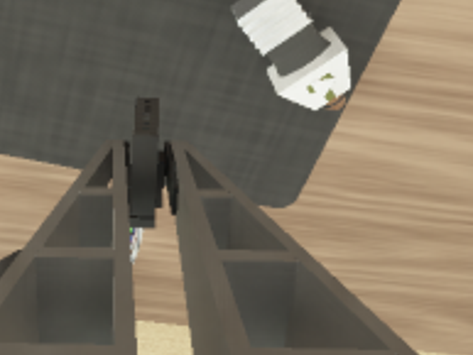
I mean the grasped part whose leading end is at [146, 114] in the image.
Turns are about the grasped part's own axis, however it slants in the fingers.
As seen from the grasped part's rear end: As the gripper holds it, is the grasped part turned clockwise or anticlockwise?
Anticlockwise
